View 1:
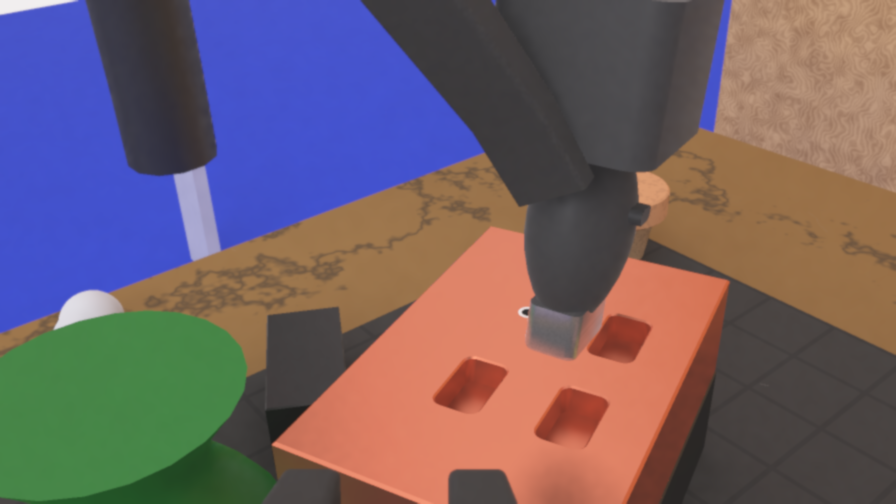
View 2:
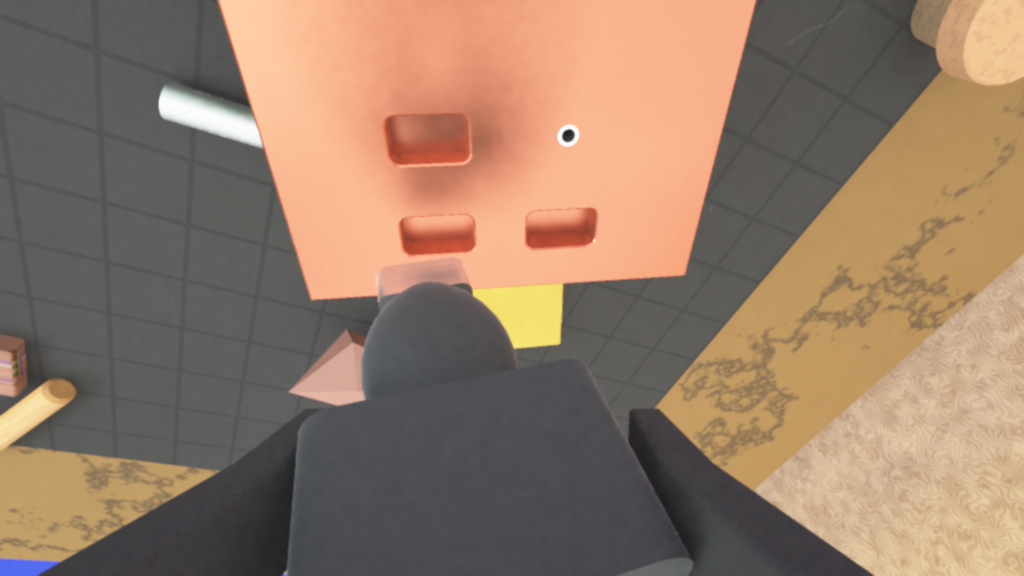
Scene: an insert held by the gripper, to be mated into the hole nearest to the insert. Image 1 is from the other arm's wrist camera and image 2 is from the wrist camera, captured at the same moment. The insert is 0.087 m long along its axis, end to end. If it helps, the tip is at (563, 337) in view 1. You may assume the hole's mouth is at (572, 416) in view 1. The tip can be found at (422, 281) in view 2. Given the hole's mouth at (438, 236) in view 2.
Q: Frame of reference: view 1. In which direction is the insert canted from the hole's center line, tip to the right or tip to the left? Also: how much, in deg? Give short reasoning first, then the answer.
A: Tip at (563, 337)
50 mm back along its center line: (592, 147)
If it were straight, that would be at (572, 156)
The difference has a component of 20.1 px to the right
At about 4.44 px/mm, that's 20.1 / 4.44 = 4.5 mm
Its back end leans asin(4.5 / 50) = 5° that way, so its tip points to the left
=> left, 5°

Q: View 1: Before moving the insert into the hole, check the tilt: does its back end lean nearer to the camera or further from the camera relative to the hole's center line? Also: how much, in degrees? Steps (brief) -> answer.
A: If it were straight, the insert would be seen about 54° from end-on
It's seen about 62° from end-on
Its back end leans 62 - 54 = 8° further from the camera, so its tip points nearer to the camera
=> further, 8°

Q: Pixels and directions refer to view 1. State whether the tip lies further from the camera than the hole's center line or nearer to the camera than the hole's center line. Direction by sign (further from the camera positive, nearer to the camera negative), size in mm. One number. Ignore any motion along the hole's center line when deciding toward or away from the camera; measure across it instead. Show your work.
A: View 1: tip at (563, 337), hole at (572, 416)
View 2: tip at (422, 281), hole at (438, 236)
Let g be the gap along the axis, d the offset away from view 1's camera, and s the offset to the right in view 1
s ≈ -3.5 mm
In view 1 it looks 19.5 mm out along the axis: 0.75 g + 0.66 d + 0.01 s = 19.5
In view 2 it looks -4.1 mm across the axis (right is positive): 0.9 d + 0.43 s = -4.1
Solving: g = 28.6 mm, d = -2.9 mm
=> -2.9
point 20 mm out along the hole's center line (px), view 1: (576, 357)
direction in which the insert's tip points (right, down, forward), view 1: [-0.08, 0.91, 0.40]
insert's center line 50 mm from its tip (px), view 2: (455, 434)
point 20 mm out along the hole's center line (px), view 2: (437, 270)
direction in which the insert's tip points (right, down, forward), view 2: [-0.27, -0.60, 0.75]
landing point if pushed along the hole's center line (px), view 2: (425, 230)
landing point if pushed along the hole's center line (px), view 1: (559, 422)
